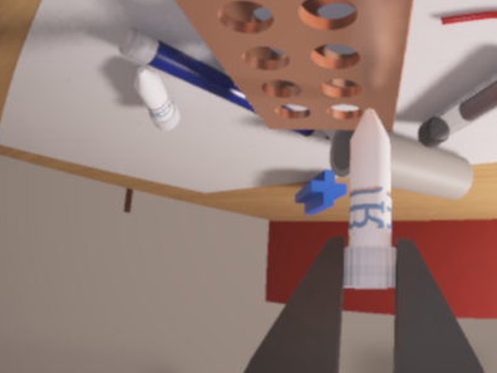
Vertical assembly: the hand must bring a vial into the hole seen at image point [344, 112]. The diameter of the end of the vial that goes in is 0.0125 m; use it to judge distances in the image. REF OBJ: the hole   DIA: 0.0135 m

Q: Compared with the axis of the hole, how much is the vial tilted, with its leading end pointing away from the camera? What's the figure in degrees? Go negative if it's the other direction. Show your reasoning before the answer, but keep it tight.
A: If it were straight, the vial would be seen about 67° from end-on
It's seen about 61° from end-on
Its tail end leans 67 - 61 = 6° toward the camera, so its leading end points away from the camera
Final answer: +6

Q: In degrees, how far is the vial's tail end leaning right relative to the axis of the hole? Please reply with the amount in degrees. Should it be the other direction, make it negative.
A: +1

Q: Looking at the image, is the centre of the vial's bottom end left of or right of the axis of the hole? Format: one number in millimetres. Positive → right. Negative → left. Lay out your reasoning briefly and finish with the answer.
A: Leading end at (369, 111), hole at (344, 112)
Gap along the axis ≈ 4.3 mm
Pushed straight in, it lands at (370, 99)
Its miss has a component of 24.7 px right
Scale that way ≈ 2.8 px/mm
Offset = 24.7 / 2.8 = 8.8 mm
Final answer: +8.8

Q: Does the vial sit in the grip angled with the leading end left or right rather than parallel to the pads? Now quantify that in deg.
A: Left, 2°

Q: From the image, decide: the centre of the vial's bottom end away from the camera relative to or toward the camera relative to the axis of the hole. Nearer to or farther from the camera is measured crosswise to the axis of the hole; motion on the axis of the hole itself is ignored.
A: Toward

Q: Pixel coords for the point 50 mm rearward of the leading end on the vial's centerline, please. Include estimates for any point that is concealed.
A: (370, 261)

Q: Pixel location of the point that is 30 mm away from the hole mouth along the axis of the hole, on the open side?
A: (341, 191)

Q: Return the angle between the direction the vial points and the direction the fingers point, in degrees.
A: 17°
